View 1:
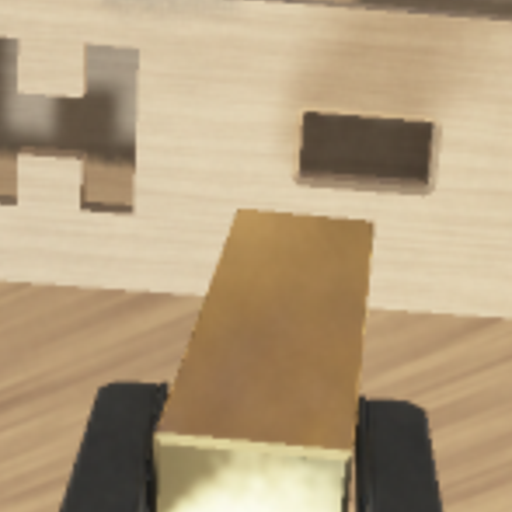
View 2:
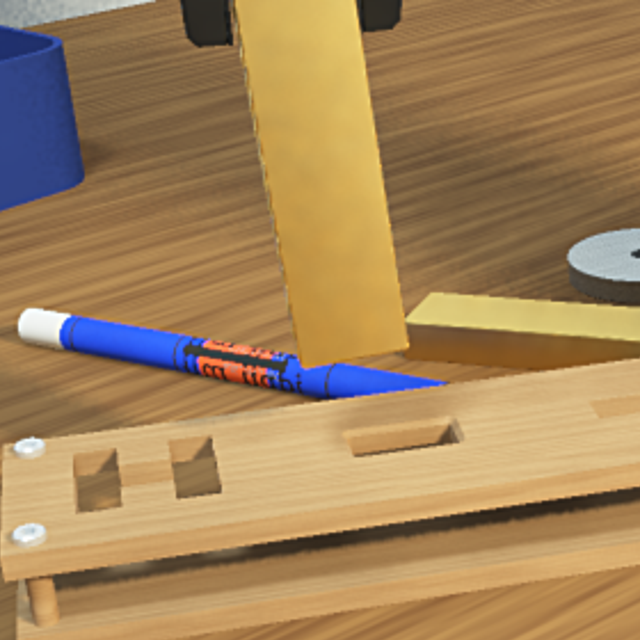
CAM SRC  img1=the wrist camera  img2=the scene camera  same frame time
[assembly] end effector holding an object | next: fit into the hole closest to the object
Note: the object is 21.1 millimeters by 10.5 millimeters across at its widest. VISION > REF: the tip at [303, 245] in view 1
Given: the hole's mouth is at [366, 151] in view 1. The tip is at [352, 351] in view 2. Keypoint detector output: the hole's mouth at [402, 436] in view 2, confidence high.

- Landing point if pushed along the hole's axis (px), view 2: [363, 461]
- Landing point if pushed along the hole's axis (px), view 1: [305, 199]
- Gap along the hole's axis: 24 mm
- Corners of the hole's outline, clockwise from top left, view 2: [346, 432], [450, 418], [460, 440], [354, 455]
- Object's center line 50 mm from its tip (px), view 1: [275, 373]
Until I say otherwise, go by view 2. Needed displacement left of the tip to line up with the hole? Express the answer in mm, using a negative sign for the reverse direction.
-8
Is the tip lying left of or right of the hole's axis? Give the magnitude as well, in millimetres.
Left, 8 mm
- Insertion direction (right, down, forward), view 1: [-0.03, -0.40, 0.92]
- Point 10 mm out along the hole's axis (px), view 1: [368, 168]
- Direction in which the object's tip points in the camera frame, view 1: [0.03, -0.38, 0.92]
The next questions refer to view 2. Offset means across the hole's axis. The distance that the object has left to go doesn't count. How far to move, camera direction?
10 mm away from the camera.
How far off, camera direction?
10 mm too close to the camera.
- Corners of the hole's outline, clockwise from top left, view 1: [303, 112], [435, 123], [428, 189], [298, 179]
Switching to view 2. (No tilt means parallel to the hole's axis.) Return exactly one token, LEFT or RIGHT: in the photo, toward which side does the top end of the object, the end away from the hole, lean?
LEFT
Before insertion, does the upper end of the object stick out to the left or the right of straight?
left
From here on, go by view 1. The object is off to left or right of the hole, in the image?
Left
